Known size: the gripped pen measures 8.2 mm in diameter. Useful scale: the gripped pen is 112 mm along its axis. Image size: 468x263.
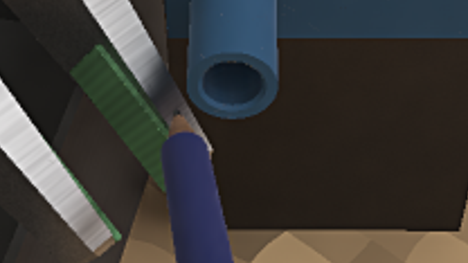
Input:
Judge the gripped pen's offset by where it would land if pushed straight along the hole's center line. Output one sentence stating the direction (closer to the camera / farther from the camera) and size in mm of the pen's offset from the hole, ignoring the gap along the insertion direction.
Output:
The pen is 1.3 mm farther from the camera.
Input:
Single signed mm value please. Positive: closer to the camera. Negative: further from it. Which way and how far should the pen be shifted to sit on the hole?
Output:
1.3
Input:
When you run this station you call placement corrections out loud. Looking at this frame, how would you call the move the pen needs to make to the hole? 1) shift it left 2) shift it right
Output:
2
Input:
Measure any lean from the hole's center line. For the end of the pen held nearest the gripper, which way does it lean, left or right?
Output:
right
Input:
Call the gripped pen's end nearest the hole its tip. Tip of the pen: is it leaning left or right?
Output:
Left.
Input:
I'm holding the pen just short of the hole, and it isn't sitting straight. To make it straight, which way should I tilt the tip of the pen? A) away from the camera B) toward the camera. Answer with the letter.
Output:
B
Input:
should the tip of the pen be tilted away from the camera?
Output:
no
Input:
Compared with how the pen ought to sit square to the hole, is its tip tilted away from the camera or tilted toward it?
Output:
Away from the camera
